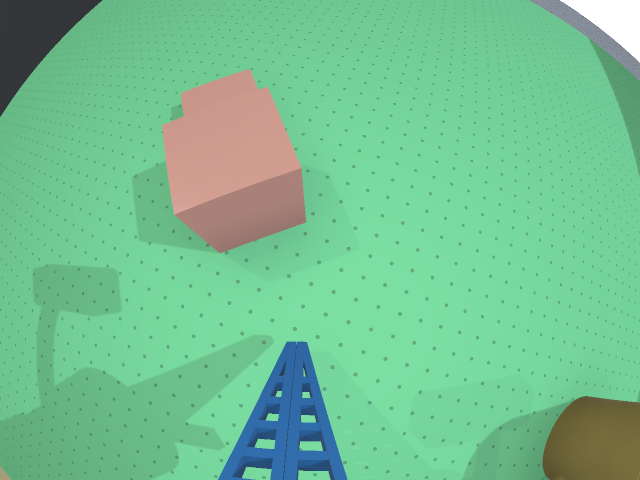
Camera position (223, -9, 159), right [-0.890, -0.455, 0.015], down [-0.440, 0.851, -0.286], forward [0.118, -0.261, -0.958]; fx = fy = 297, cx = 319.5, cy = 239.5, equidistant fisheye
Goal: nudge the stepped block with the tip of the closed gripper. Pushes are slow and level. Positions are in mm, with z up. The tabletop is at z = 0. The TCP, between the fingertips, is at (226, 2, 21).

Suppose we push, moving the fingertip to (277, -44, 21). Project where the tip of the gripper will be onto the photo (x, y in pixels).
(252, 213)

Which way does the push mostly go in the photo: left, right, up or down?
up

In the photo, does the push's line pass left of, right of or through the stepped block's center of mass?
Through it

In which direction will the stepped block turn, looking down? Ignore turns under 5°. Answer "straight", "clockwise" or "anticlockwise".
straight
